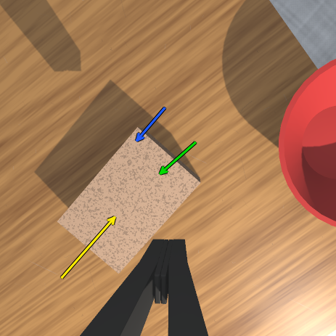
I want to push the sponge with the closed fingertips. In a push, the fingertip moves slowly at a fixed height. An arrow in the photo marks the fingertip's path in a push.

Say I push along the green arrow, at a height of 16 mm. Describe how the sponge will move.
It slides along with almost no turn.
